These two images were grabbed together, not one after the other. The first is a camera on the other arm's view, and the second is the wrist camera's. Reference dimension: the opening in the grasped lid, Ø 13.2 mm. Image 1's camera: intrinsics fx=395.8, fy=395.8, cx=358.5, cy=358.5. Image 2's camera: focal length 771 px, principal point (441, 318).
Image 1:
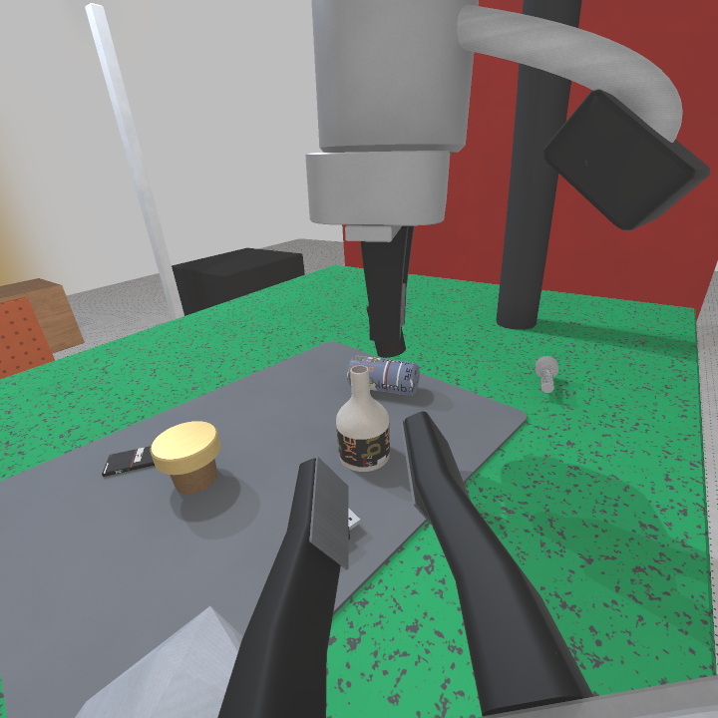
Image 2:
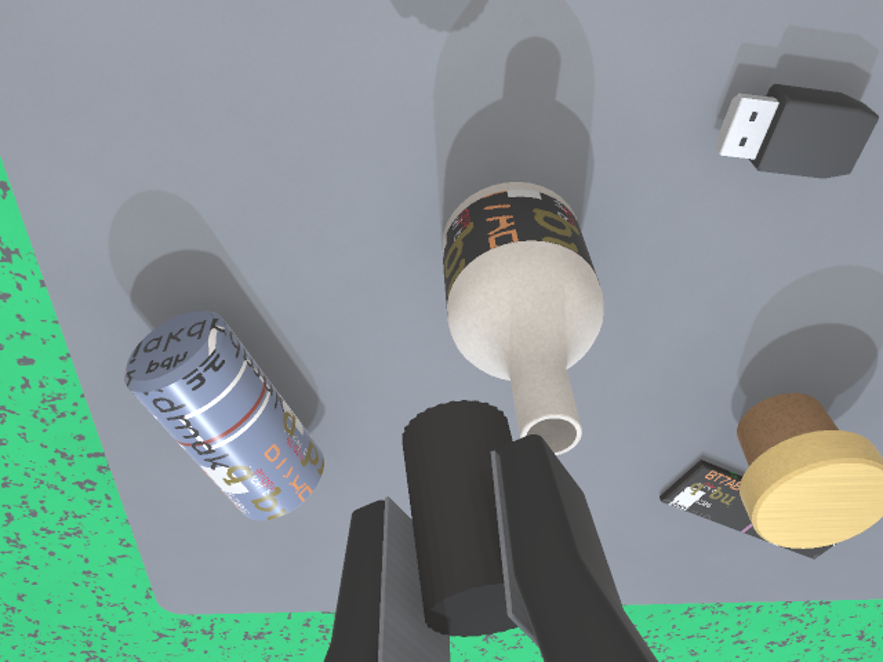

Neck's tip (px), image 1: (359, 369)
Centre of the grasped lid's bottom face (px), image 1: (391, 351)
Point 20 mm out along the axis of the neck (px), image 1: (357, 340)
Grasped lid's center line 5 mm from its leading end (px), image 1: (390, 344)
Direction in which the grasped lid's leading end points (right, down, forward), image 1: [0.23, 0.89, 0.40]
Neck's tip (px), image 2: (551, 436)
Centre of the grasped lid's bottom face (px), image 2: (455, 432)
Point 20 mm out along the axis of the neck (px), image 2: (569, 522)
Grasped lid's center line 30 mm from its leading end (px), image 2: (486, 602)
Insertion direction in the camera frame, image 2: [-0.04, -0.62, 0.79]
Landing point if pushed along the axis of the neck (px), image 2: (452, 397)
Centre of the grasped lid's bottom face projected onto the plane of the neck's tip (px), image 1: (391, 363)

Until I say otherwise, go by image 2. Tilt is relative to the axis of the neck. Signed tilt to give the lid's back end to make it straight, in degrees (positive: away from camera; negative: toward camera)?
-10°

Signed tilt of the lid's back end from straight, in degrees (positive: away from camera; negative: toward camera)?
+10°

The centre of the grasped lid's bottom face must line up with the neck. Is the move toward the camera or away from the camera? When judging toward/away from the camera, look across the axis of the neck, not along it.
Away

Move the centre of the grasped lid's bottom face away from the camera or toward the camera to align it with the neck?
Away

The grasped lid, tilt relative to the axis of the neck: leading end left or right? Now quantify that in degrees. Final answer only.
Left, 4°

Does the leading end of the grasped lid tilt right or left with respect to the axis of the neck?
Left

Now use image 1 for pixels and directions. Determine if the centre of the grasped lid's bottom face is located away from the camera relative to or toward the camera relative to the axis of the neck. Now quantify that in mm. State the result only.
Away, 7 mm

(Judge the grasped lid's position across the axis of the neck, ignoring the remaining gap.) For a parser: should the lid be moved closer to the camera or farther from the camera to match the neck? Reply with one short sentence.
It should be moved closer to the camera.
